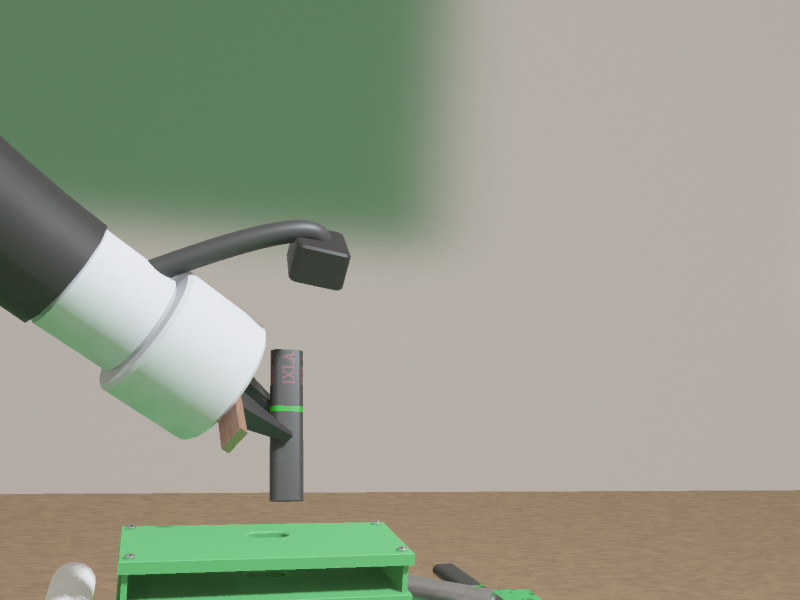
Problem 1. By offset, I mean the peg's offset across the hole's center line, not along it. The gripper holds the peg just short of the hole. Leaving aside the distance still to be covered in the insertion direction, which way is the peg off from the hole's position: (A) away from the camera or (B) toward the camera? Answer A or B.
A
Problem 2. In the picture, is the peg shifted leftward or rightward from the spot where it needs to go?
It's shifted rightward.
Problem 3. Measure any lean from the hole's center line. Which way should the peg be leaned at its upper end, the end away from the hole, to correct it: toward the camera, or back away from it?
Toward the camera
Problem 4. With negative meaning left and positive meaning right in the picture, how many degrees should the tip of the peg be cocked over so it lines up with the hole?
-3°
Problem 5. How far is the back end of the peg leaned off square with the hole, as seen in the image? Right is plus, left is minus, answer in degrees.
-3°
